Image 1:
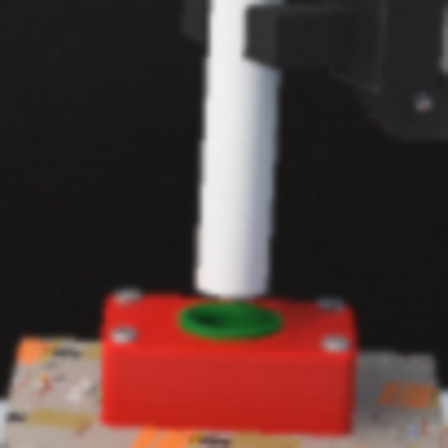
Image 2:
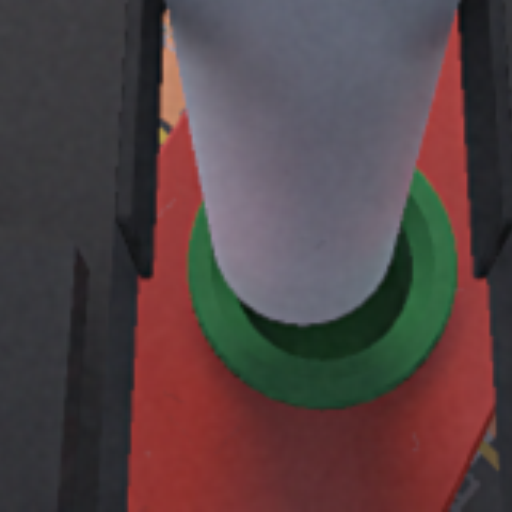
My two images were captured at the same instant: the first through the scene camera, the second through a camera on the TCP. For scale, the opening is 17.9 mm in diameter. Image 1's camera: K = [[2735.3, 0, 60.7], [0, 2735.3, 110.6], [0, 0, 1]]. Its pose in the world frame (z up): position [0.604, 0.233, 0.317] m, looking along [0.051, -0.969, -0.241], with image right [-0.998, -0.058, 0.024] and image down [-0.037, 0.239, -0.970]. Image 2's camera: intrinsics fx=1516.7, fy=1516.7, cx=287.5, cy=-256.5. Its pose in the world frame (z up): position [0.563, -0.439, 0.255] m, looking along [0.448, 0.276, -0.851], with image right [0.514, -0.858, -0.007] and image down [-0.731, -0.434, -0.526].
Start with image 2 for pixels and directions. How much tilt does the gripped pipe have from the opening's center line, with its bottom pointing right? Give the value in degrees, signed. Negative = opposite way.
0

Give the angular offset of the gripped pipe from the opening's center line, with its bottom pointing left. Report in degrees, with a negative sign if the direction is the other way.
0

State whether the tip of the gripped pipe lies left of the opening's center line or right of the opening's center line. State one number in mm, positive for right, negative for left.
-1.9

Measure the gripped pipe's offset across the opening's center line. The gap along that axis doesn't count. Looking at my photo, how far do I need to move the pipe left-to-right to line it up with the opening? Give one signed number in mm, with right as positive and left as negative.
+1.9 mm

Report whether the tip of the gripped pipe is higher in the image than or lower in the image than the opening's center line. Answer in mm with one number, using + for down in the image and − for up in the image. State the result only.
-0.9

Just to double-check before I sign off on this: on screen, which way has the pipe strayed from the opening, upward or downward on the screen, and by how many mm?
Upward, 0.9 mm

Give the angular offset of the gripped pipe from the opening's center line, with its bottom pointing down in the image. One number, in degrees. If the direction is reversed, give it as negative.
-1
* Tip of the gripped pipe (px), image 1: (231, 286)
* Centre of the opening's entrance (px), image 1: (230, 316)
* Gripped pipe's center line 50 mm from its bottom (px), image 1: (242, 91)
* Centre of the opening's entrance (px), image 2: (322, 259)
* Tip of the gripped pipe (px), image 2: (303, 227)
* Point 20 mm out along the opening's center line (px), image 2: (325, 204)
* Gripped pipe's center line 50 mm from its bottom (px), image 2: (309, 46)
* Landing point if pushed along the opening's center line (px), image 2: (303, 249)
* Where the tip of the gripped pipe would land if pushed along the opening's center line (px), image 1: (230, 318)

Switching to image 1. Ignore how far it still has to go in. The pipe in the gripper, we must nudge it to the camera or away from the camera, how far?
Away from the camera, 2.1 mm.

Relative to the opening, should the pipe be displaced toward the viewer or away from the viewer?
Away from the viewer

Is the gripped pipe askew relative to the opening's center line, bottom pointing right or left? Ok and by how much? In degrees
Left, 1 deg
